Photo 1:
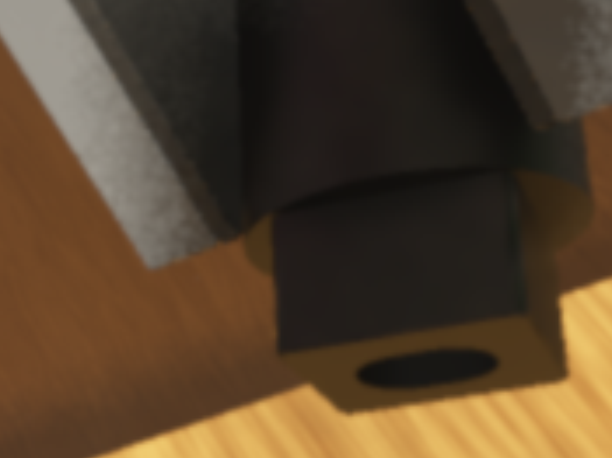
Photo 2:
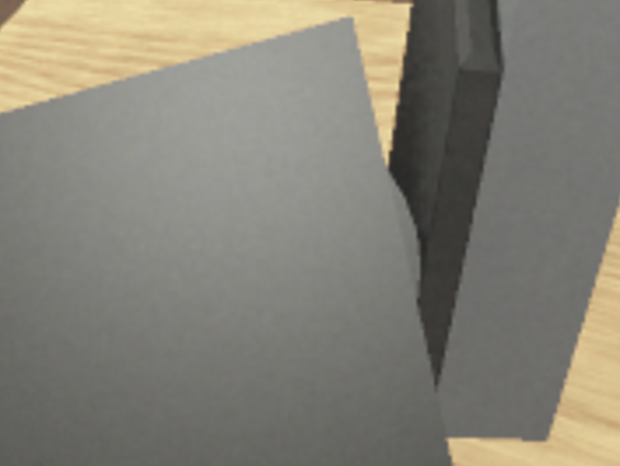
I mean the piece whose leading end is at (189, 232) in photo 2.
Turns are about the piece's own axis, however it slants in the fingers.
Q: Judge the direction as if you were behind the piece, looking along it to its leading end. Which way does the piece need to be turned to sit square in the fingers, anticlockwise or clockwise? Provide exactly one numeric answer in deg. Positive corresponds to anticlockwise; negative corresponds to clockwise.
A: -17
